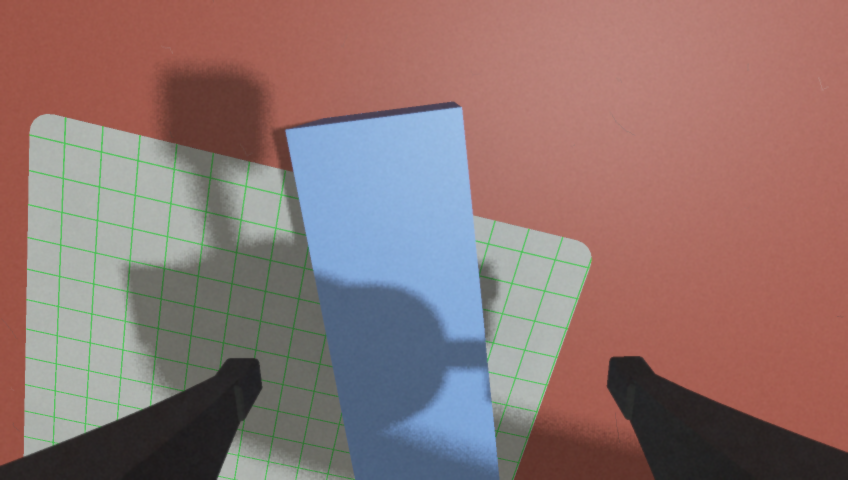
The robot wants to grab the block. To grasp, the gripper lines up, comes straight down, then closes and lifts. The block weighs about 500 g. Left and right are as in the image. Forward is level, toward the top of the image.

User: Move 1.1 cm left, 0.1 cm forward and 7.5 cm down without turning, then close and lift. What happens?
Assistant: It's held firmly, and lifts cleanly.

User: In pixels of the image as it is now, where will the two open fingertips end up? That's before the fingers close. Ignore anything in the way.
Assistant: (290, 282) and (528, 280)
